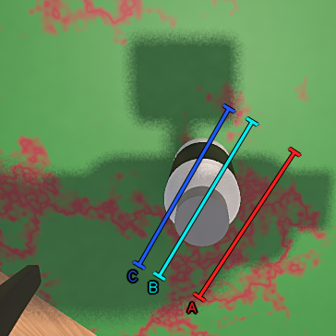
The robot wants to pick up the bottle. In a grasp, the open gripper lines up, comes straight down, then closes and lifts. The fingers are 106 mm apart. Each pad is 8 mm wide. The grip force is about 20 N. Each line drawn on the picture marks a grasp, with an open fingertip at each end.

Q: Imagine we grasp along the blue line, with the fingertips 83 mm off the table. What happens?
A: It slips out as the fingers close.
